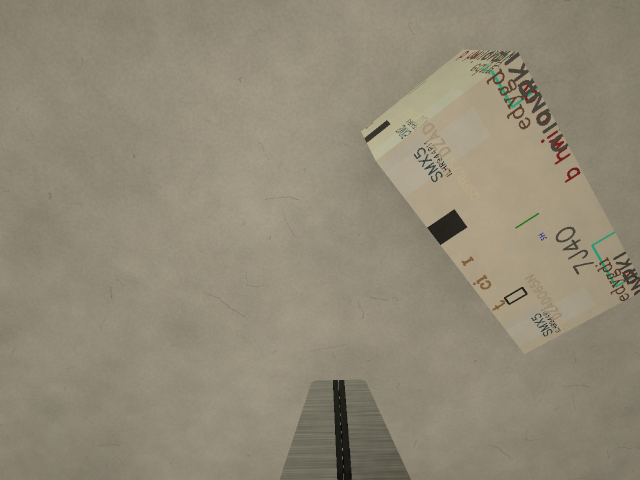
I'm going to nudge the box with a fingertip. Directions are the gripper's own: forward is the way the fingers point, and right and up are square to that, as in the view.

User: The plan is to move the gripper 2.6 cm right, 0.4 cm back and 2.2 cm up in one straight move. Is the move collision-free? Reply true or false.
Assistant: true

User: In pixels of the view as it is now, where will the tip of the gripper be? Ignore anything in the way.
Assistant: (425, 342)

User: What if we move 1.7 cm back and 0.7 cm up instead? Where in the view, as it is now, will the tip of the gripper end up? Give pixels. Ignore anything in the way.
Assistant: (341, 413)
